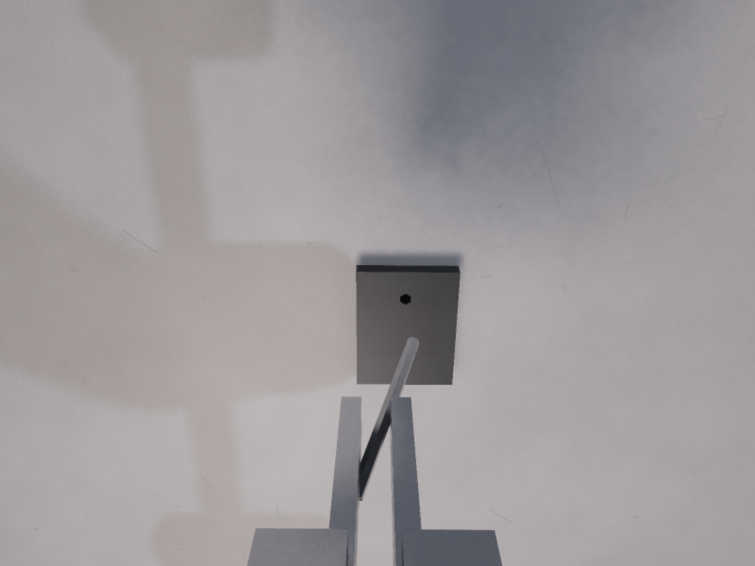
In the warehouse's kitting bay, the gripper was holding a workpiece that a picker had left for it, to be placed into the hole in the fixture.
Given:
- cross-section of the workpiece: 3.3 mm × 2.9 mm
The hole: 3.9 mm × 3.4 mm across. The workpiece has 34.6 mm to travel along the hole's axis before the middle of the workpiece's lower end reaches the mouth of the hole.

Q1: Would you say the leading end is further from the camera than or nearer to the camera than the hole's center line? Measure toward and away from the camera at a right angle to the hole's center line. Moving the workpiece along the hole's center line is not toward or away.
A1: nearer
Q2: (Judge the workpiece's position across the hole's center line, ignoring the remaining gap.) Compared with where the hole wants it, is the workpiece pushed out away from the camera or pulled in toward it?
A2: Pulled in
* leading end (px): (413, 340)
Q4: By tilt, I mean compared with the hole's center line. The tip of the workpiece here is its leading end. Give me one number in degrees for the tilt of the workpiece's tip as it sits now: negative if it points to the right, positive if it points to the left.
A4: -20.0°
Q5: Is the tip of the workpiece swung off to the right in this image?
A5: Yes.
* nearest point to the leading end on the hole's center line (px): (411, 359)
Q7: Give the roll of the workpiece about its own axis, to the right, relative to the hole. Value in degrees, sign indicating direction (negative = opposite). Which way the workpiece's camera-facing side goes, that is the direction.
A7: 0.0
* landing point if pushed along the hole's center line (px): (408, 283)
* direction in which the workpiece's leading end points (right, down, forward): [0.31, -0.66, 0.68]
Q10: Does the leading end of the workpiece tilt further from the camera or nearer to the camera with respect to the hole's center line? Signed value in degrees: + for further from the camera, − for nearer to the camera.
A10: -17.1
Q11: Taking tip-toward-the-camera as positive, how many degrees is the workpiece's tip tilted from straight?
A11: 17.1 degrees
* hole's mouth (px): (405, 299)
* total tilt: 26.1°
